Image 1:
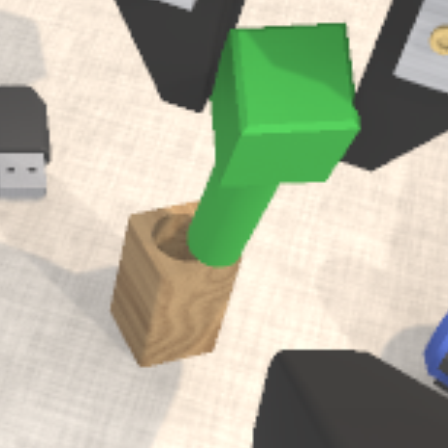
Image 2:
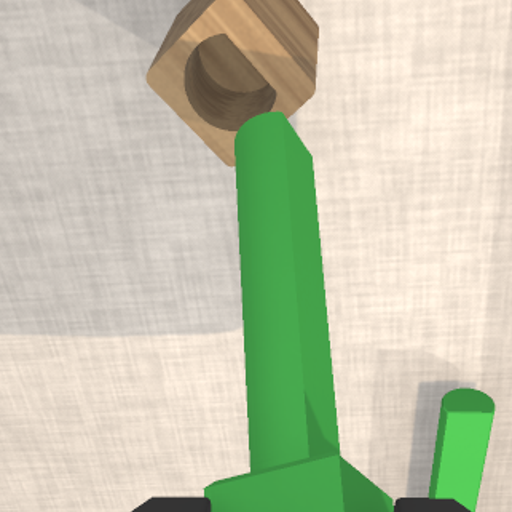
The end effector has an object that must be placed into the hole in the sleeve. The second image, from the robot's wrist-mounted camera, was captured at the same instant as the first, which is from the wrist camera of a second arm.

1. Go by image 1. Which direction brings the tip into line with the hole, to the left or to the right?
left

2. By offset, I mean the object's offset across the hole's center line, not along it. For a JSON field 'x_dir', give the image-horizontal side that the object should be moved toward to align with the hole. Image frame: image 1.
left

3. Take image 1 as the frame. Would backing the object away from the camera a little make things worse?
No

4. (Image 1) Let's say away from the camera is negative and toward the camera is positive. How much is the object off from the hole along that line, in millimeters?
+6.3 mm

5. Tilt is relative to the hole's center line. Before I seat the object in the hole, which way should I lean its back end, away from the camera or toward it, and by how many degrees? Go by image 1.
Away from the camera, by 26 degrees.

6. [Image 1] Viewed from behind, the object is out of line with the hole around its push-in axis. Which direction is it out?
Clockwise

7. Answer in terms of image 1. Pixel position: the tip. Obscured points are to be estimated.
[217, 239]

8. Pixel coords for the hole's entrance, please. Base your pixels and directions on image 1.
[184, 237]

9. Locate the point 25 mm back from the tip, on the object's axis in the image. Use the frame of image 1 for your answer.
[237, 197]

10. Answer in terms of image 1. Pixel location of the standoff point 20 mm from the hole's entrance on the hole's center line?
[202, 169]

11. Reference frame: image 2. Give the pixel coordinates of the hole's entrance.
[230, 84]

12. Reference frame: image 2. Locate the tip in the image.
[276, 142]

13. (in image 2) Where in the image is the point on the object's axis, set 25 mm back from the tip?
[286, 284]

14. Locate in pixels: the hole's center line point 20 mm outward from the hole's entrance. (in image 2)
[216, 134]

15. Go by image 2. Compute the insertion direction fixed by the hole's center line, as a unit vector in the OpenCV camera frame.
[0.03, -0.67, 0.74]

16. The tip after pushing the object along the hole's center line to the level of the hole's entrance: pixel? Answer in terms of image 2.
[279, 121]

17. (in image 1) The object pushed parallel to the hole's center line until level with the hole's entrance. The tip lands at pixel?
[209, 265]

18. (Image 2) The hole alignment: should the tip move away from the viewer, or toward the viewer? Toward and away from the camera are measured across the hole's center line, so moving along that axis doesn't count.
toward

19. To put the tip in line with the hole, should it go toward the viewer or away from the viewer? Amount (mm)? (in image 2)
3.6 mm toward
